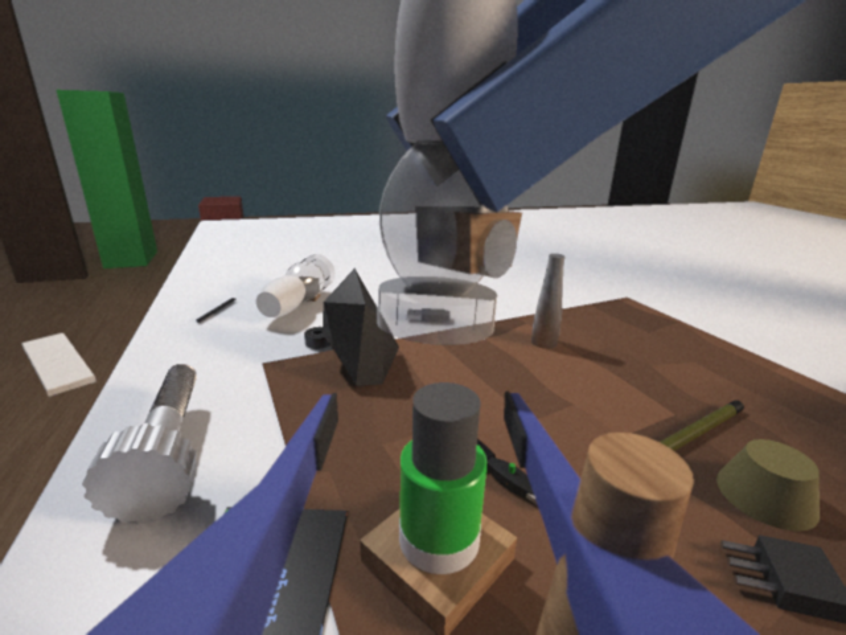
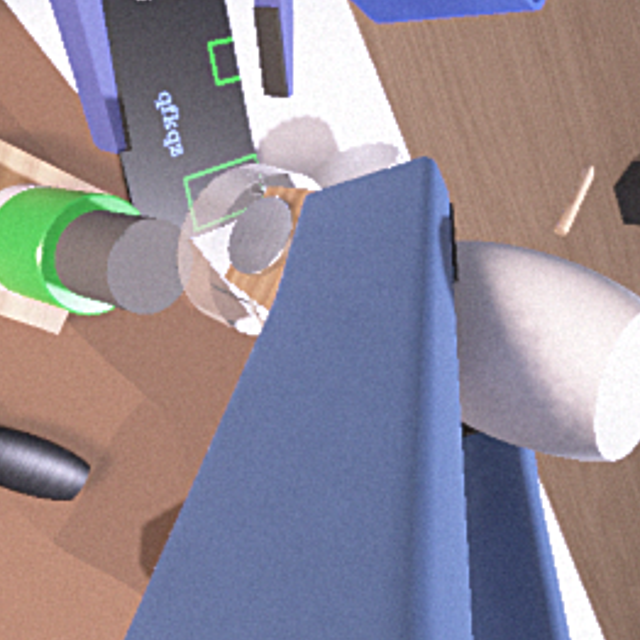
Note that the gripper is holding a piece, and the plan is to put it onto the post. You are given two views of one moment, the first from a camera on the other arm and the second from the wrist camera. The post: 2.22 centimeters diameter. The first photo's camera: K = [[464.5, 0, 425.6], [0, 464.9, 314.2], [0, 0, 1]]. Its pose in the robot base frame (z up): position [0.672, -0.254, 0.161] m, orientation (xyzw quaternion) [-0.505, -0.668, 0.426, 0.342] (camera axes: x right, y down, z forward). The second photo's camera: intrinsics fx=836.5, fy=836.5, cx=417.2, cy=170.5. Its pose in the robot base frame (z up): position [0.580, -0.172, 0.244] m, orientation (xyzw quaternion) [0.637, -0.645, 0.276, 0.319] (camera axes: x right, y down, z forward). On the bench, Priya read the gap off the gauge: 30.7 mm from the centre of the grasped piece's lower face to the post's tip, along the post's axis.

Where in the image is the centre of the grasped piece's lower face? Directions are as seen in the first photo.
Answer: (435, 324)
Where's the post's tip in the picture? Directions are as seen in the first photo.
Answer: (446, 400)
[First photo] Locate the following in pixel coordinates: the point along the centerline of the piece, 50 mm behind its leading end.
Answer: (449, 138)
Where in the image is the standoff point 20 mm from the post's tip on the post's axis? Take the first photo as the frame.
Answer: (449, 346)
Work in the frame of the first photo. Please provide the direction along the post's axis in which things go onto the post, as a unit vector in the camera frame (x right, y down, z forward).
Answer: [-0.03, 0.91, 0.40]
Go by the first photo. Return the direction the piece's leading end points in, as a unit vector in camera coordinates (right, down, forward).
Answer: [-0.06, 0.95, 0.29]
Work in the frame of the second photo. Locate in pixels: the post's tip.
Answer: (151, 266)
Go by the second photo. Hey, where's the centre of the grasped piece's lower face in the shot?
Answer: (245, 242)
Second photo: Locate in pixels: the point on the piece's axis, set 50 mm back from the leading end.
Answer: (428, 309)
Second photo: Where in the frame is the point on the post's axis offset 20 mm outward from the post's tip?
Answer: (203, 277)
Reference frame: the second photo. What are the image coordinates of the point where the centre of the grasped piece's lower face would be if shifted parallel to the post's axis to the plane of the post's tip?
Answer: (162, 228)
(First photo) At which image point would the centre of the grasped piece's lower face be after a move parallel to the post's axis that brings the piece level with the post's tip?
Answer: (431, 413)
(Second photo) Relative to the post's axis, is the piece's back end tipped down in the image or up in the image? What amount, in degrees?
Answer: down, 7 deg
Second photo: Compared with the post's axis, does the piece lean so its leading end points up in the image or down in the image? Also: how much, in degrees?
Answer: up, 7 deg
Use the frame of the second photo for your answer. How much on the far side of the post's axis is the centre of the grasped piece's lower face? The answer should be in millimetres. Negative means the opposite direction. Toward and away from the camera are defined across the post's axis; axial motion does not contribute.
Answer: 0.5
